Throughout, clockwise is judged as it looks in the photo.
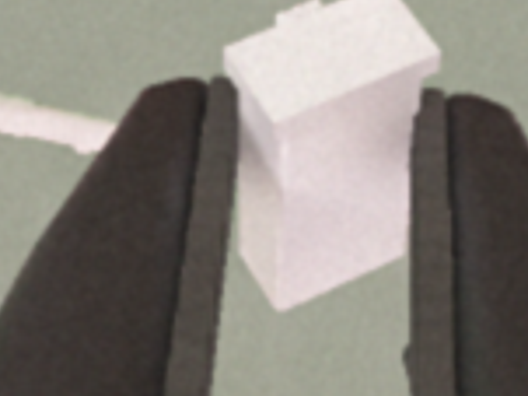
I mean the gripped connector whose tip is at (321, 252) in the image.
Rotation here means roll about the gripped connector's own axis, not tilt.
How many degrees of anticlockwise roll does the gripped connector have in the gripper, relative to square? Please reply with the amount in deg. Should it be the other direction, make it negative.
+32

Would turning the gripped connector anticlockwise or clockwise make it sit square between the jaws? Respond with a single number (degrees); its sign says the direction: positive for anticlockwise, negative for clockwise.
-32
